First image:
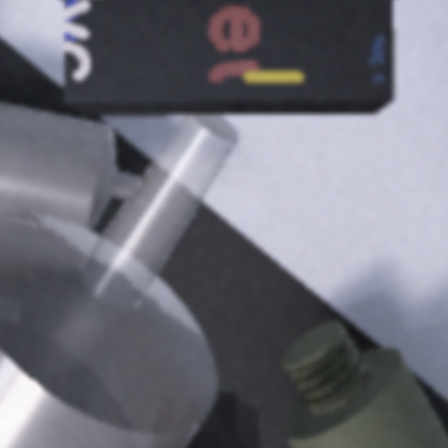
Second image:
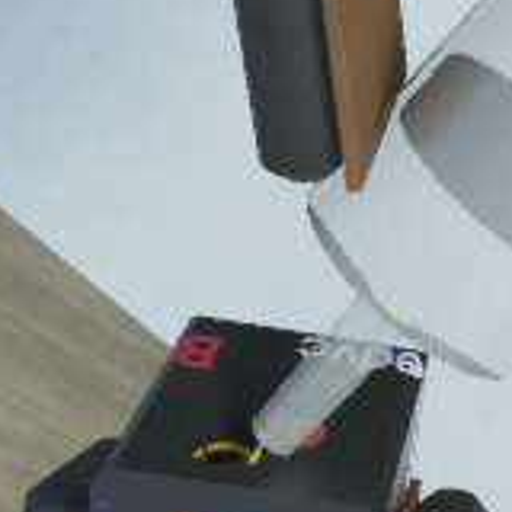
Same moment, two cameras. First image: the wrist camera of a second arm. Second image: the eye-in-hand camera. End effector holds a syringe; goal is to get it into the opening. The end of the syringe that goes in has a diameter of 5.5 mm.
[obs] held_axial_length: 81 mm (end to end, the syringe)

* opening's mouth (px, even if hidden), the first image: (269, 101)
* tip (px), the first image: (215, 123)
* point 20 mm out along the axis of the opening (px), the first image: (271, 361)
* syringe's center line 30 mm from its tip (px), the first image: (24, 416)
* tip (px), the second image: (272, 435)
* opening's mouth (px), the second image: (224, 440)
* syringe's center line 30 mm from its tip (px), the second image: (500, 185)
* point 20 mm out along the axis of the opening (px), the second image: (240, 244)
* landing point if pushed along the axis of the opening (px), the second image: (271, 450)
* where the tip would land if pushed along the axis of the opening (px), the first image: (215, 102)
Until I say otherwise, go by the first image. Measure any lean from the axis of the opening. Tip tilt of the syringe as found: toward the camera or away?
As found, the tip is tilted 12° toward the camera.
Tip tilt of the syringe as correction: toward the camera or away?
As correction, the tip should be tilted 12° away from the camera.
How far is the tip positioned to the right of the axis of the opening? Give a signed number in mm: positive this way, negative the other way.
-4.2
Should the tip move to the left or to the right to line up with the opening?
right
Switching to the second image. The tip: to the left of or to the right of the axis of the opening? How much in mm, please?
right, 4.0 mm
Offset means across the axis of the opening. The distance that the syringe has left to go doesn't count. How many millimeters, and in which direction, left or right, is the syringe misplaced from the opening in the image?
4.0 mm, right
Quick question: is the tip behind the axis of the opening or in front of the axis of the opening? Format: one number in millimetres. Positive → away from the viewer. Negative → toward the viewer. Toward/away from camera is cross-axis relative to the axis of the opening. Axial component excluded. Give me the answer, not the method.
-1.2
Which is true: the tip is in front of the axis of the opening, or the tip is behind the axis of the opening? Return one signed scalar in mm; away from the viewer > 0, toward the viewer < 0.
-1.2
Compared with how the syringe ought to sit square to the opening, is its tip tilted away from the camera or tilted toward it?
Toward it
